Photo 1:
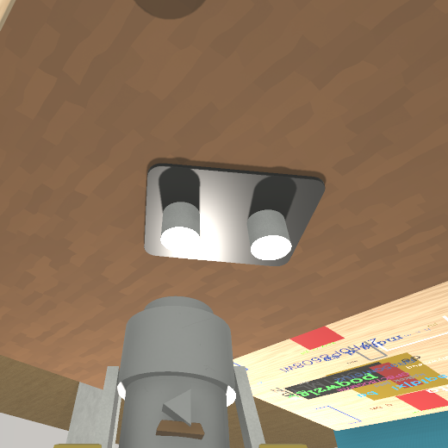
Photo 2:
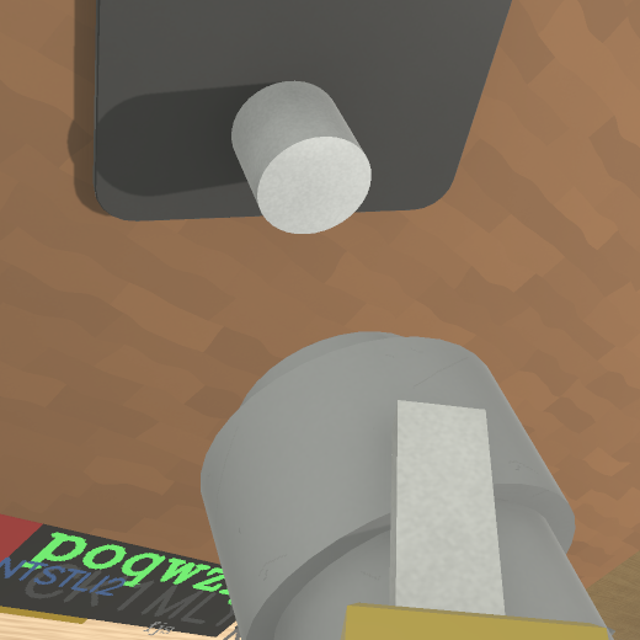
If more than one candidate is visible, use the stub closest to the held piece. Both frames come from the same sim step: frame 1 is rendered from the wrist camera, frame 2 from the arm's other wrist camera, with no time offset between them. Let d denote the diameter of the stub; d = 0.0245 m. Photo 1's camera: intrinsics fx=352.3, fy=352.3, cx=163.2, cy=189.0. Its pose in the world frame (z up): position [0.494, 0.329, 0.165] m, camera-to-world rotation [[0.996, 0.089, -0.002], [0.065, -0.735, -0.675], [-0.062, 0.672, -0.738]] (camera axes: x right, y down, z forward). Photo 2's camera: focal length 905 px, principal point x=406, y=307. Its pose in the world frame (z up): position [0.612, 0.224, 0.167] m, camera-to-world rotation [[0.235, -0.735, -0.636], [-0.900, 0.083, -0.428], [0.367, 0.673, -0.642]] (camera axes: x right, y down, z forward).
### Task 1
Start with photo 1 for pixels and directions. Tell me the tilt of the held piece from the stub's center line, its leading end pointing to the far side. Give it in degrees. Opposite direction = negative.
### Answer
0.0

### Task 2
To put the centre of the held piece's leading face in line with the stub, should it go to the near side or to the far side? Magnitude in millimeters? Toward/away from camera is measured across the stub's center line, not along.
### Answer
far side, 14.6 mm

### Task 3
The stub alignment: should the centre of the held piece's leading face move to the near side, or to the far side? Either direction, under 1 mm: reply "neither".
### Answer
far side
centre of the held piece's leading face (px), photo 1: x=178, y=314
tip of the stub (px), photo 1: x=180, y=240
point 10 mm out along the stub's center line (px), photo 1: x=179, y=253
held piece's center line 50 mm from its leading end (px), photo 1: x=174, y=441
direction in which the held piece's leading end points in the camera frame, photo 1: [0.06, -0.67, 0.74]
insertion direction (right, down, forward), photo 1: [0.06, -0.67, 0.74]
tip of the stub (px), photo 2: x=315, y=187
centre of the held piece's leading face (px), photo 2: x=336, y=405
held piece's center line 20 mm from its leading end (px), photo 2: x=380, y=507
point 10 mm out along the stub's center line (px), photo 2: x=330, y=216
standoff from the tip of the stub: 57.1 mm
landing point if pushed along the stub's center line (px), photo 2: x=245, y=192
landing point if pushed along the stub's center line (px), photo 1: x=181, y=224
